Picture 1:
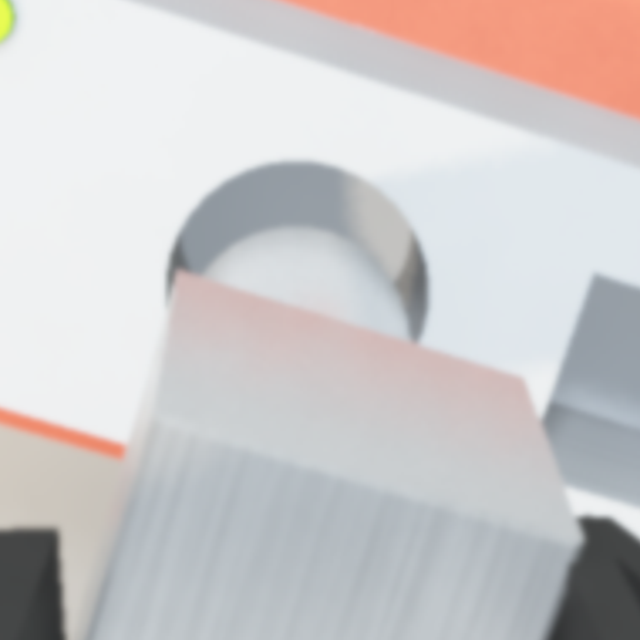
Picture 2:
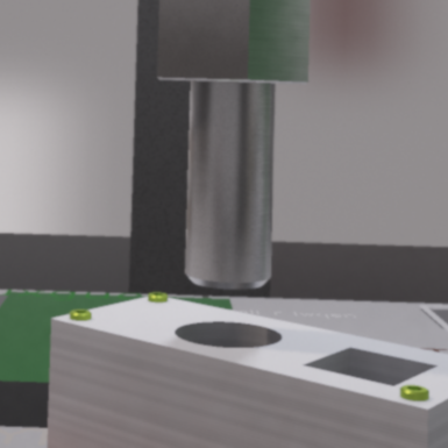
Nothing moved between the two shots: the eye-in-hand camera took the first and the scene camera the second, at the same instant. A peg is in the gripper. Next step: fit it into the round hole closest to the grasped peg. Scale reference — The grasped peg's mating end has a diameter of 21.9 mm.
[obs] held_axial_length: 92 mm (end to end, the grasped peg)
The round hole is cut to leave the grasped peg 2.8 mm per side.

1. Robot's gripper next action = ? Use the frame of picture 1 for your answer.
It's lined up and straight, so guide it straight in.
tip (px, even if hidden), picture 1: [296, 333]
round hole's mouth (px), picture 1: [297, 293]
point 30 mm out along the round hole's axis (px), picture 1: [299, 367]
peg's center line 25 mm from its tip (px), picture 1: [298, 400]
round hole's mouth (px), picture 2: [228, 334]
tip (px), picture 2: [227, 282]
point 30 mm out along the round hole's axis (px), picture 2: [231, 216]
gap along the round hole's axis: 13.3 mm
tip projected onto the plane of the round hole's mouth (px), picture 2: [226, 334]
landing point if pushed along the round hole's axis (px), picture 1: [295, 302]
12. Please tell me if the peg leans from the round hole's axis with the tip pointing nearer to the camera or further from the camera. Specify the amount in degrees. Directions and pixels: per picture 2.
0 degrees
